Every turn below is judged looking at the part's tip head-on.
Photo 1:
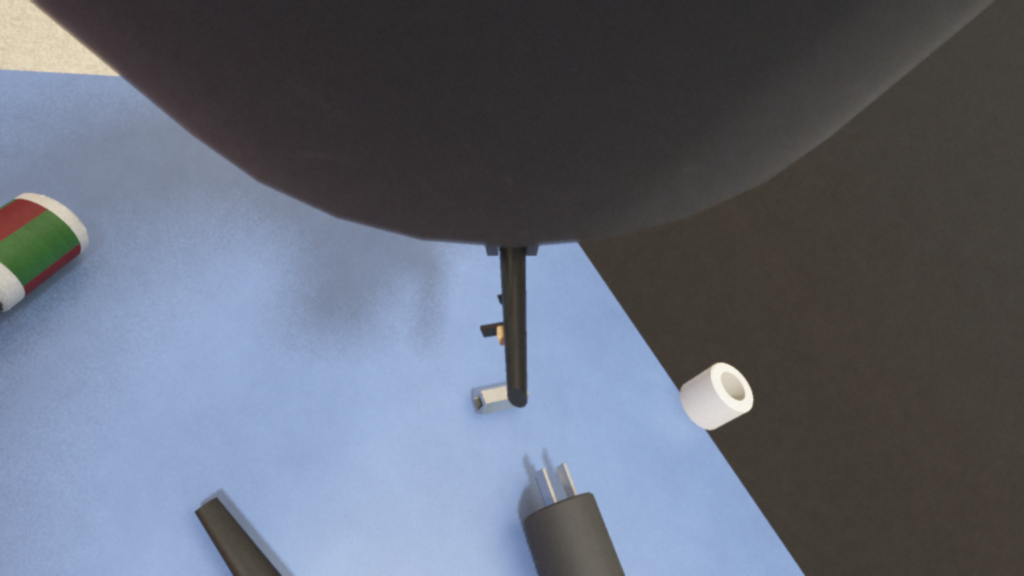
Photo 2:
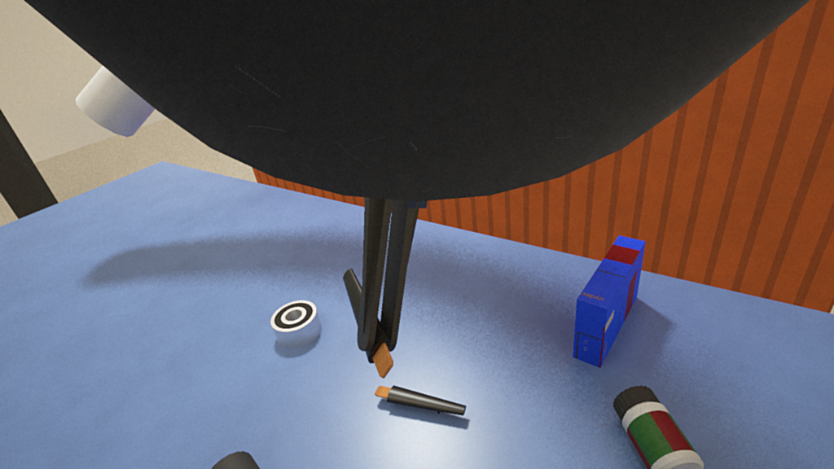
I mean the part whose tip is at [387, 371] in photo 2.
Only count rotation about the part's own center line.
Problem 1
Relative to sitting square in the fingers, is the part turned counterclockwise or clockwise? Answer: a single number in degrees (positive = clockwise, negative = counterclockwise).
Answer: 13
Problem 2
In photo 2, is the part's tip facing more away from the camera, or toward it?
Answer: Toward
